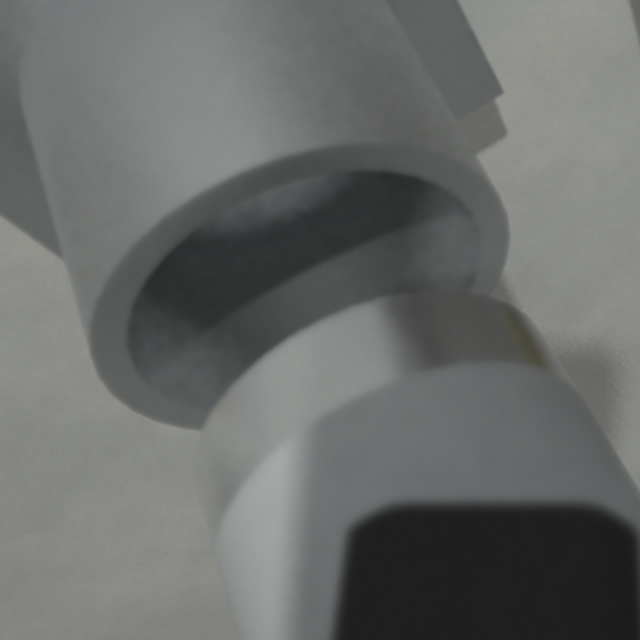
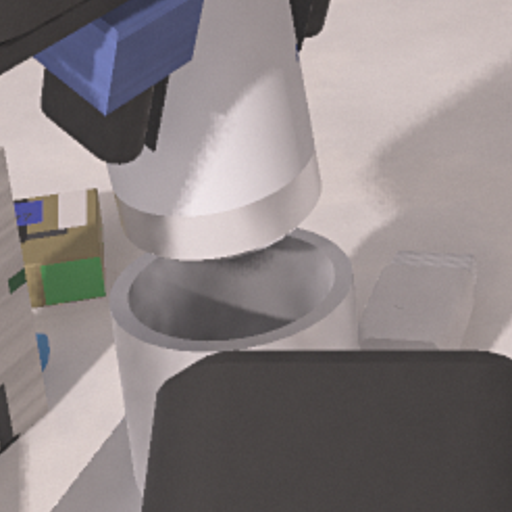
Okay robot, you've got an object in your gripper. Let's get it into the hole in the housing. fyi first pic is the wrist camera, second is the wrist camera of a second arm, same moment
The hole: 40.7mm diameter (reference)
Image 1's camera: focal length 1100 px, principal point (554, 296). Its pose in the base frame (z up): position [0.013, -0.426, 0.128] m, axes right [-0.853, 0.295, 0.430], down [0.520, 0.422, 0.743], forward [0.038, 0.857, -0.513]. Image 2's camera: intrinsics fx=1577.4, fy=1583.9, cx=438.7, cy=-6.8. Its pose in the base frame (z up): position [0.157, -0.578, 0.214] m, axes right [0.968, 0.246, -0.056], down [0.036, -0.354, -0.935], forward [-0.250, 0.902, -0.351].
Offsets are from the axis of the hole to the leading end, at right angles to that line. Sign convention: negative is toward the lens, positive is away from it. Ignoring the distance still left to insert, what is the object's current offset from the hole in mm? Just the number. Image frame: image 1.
1.6
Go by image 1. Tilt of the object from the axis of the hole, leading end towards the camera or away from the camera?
away
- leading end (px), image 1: (376, 414)
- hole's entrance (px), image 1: (315, 303)
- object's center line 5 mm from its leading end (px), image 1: (392, 450)
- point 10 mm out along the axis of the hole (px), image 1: (344, 372)
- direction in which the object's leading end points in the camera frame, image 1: [-0.43, -0.67, 0.60]
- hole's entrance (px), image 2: (232, 283)
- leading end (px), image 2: (223, 208)
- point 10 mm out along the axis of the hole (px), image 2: (226, 238)
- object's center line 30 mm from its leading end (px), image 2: (195, 74)
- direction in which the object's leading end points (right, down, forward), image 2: [0.12, 0.89, 0.43]
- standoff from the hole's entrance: 15.5 mm
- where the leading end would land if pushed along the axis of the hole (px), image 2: (231, 278)
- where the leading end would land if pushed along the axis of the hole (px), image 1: (329, 306)
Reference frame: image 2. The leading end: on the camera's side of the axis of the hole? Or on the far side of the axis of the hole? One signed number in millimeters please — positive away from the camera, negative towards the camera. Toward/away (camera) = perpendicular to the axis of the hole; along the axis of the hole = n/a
2.0
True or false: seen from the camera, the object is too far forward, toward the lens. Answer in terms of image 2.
False
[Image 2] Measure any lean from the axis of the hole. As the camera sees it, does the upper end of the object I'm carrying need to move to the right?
Yes
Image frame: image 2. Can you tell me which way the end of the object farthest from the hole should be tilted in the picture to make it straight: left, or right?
Right
